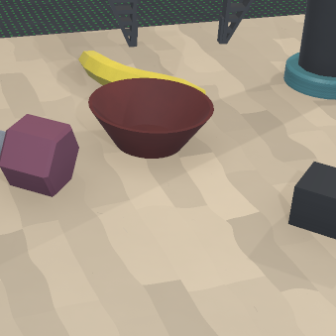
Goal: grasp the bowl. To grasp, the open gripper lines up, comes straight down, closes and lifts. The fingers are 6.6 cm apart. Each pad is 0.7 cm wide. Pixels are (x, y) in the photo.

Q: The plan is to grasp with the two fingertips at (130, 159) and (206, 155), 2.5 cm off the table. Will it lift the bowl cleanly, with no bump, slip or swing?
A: No.
